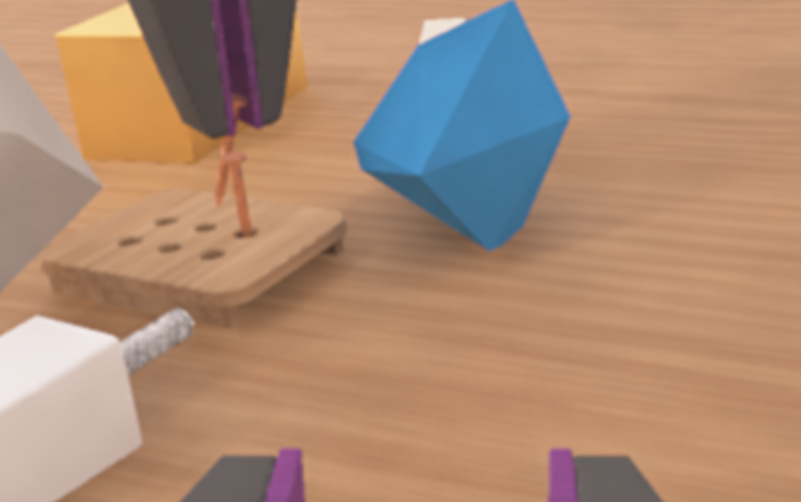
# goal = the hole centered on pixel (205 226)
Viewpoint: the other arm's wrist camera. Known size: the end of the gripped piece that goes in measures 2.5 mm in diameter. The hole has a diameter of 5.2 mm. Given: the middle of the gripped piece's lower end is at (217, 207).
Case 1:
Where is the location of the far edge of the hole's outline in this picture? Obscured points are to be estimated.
(204, 222)
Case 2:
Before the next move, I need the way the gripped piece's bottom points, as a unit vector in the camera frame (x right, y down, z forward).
[-0.23, 0.90, 0.36]
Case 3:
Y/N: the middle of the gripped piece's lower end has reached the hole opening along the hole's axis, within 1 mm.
Yes
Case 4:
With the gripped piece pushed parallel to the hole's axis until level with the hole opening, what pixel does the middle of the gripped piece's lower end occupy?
(217, 207)
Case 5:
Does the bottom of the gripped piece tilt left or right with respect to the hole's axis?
Left
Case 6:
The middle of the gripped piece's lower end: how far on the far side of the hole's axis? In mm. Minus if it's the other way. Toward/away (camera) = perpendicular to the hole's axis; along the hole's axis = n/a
11
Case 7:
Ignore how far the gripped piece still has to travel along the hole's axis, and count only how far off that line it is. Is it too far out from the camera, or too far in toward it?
Too far out from the camera, 11 mm.
